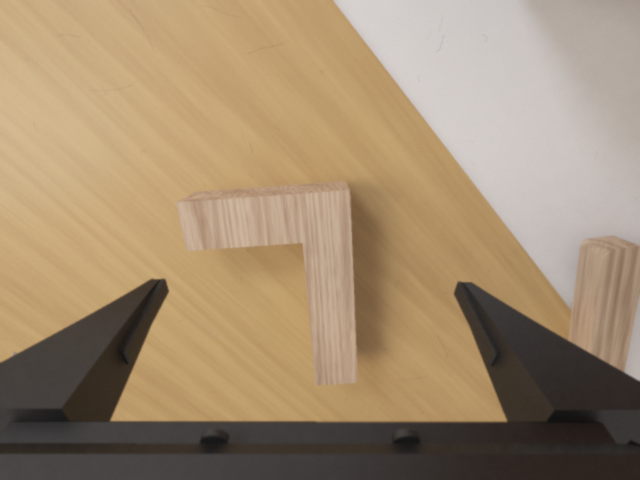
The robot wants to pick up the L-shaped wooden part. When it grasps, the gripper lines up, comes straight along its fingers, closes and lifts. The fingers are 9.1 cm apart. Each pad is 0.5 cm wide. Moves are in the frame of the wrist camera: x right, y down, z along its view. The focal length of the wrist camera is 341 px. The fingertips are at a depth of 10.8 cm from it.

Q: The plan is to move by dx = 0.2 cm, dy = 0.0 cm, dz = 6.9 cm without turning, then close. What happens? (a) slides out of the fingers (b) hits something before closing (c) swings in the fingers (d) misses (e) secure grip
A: e

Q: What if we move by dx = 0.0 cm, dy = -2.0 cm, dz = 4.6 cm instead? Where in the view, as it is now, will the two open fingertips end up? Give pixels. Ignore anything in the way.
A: [213, 227] and [415, 229]

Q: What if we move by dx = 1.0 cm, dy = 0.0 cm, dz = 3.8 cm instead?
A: [230, 272] and [442, 275]

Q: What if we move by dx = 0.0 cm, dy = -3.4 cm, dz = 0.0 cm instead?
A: [167, 176] and [455, 180]
